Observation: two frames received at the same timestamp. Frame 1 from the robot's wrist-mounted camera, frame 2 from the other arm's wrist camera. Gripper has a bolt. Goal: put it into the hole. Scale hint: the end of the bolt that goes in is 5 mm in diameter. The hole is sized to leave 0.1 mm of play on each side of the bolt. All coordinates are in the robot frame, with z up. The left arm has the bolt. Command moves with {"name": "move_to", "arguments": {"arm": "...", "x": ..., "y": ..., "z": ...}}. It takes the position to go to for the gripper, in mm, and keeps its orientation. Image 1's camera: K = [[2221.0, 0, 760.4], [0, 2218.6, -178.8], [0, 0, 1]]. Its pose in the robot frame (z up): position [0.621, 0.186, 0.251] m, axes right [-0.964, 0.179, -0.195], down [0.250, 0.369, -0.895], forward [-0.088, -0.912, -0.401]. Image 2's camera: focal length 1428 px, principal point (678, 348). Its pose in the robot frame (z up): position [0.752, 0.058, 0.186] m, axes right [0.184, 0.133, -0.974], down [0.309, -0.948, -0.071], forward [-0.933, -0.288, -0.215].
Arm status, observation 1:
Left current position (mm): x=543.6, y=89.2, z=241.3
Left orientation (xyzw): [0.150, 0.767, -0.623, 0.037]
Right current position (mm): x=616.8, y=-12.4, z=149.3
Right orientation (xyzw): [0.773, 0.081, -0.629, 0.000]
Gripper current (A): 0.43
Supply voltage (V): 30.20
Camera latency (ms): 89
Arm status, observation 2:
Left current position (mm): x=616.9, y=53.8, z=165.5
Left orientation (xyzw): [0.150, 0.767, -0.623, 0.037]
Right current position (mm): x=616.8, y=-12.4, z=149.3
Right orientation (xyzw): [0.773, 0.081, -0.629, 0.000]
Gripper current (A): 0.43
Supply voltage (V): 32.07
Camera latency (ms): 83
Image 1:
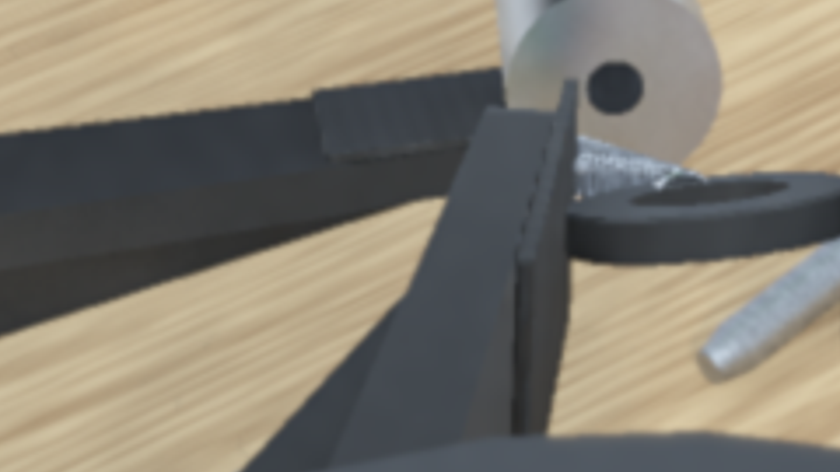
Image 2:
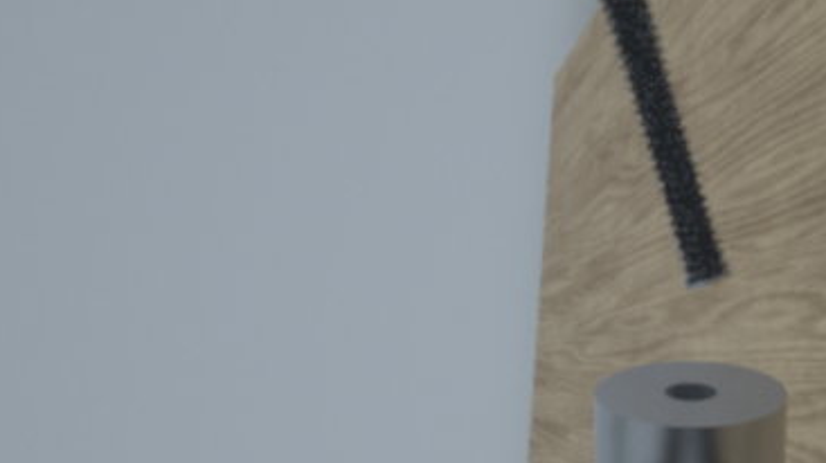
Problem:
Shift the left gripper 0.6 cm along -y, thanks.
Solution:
{"name": "move_to", "arguments": {"arm": "left", "x": 616.9, "y": 47.8, "z": 165.5}}
